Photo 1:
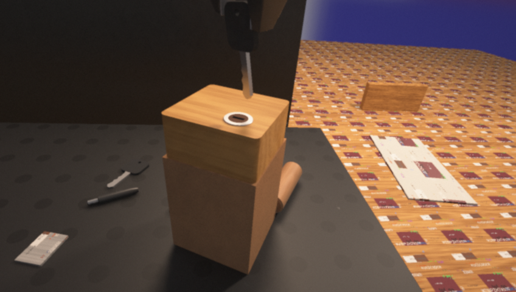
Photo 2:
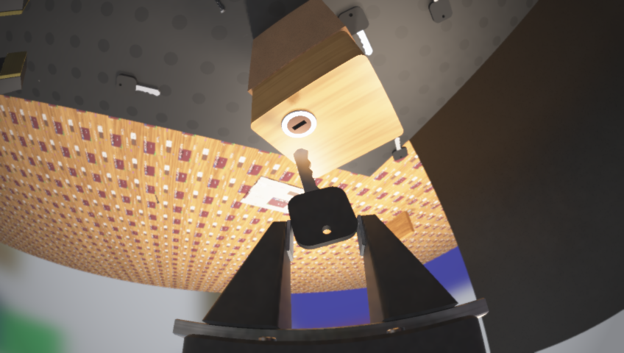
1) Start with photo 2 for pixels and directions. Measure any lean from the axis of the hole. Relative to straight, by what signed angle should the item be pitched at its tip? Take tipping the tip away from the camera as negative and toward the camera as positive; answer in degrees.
+6.2°
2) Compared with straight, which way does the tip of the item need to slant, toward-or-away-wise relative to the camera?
Toward the camera
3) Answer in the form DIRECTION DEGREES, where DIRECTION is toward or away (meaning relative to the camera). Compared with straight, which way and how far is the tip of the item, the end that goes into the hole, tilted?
away 6.2
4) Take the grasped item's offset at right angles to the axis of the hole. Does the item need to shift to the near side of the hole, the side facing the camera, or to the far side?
near
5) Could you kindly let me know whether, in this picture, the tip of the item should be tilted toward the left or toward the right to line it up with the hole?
The tip should be tilted toward the right.
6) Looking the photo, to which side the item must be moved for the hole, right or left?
Right
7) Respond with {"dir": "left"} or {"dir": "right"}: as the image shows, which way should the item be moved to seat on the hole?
{"dir": "right"}
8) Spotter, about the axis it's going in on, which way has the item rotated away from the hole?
Clockwise
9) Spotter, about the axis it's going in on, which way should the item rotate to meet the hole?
Counterclockwise
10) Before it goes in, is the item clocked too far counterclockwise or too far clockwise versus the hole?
clockwise
